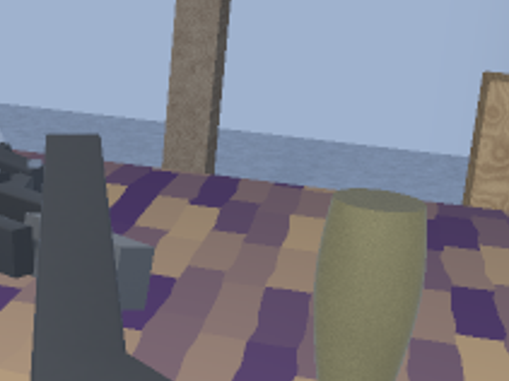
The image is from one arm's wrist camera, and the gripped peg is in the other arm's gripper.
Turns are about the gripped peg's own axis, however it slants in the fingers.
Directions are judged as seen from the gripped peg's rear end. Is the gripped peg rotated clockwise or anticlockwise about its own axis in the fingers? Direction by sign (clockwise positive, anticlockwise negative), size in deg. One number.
-14
